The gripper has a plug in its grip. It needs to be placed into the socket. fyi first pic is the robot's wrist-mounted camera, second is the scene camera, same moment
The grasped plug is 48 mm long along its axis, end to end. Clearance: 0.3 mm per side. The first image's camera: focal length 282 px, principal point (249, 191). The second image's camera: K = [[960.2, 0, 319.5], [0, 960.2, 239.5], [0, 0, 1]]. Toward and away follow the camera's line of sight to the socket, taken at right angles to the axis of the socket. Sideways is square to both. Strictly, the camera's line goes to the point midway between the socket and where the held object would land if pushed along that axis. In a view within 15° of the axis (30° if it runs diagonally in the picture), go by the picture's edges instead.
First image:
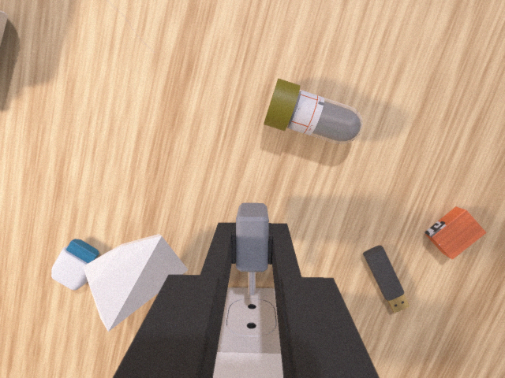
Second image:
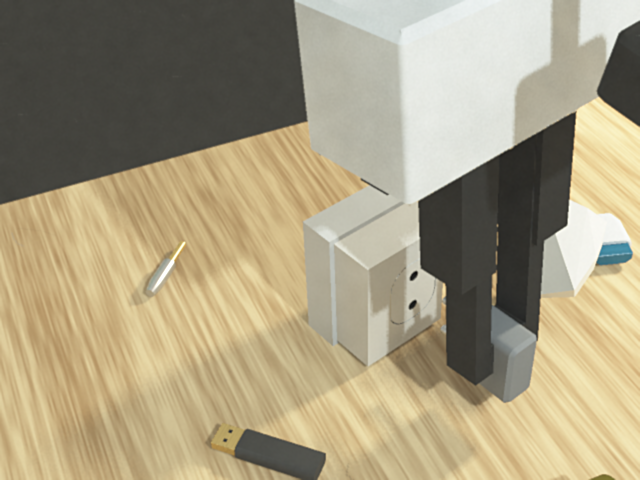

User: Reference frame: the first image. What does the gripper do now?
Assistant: It's lined up and straight, so push it straight in.
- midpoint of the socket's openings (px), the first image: (251, 315)
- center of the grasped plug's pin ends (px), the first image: (252, 285)
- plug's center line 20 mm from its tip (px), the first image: (252, 254)
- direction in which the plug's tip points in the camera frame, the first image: [-0.01, 0.98, 0.20]
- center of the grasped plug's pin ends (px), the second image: (443, 313)
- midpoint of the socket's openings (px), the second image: (413, 290)
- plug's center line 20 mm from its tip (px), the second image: (475, 337)
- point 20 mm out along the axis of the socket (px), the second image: (443, 313)
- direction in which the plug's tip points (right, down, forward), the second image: [-0.63, -0.48, 0.60]
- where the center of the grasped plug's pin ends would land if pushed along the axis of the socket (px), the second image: (413, 290)
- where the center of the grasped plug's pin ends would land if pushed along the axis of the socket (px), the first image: (251, 315)
